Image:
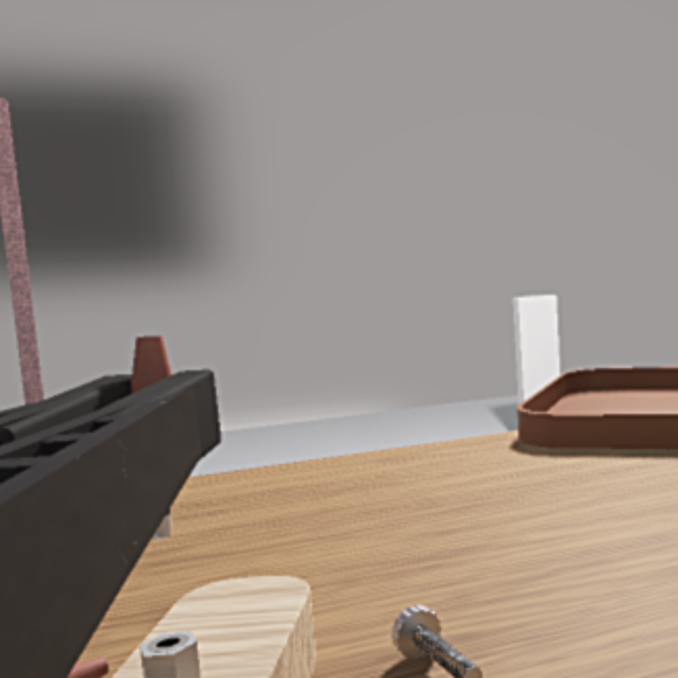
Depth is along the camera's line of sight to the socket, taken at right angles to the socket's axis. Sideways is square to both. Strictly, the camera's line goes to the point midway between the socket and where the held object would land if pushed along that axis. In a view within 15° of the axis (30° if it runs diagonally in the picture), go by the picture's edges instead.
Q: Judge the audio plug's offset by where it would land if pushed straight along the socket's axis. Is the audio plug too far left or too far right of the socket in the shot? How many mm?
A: Right, 0.7 mm
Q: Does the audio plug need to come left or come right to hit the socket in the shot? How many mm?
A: Left, 0.7 mm
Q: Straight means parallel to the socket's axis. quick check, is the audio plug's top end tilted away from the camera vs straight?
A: yes
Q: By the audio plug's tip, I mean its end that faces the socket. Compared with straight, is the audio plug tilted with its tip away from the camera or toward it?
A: It's tilted with its tip toward the camera.
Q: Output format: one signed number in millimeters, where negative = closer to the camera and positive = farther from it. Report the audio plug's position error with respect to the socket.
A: 1.8
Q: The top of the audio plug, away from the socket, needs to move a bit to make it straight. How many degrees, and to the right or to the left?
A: 3° to the left
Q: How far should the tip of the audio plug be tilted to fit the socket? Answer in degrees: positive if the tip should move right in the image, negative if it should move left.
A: +3°
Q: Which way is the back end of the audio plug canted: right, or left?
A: It's canted right.
